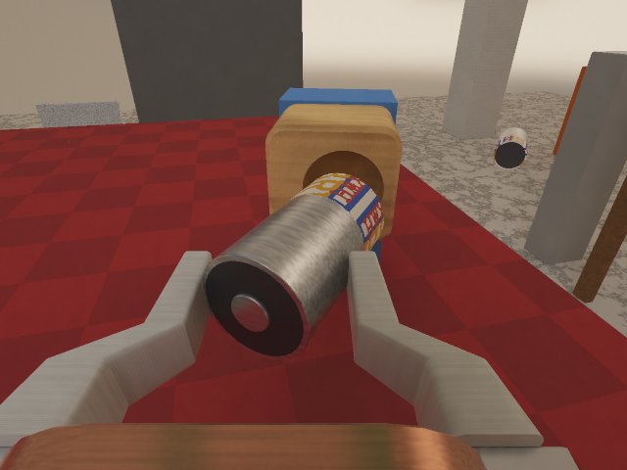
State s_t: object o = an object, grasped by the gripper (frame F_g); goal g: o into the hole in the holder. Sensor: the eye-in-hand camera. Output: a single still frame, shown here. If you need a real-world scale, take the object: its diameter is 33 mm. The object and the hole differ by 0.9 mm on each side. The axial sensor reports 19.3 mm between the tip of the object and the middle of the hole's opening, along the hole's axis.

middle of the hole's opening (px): x=342, y=190
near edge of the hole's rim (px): x=345, y=150
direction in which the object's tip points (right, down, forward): [0.44, -0.45, 0.77]
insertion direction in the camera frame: [0.09, -0.51, 0.86]
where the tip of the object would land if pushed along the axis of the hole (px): x=343, y=193
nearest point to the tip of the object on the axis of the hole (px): x=341, y=210
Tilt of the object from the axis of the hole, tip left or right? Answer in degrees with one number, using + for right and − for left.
20.8
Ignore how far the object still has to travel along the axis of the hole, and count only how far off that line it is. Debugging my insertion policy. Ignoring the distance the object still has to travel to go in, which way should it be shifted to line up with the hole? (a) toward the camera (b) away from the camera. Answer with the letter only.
a
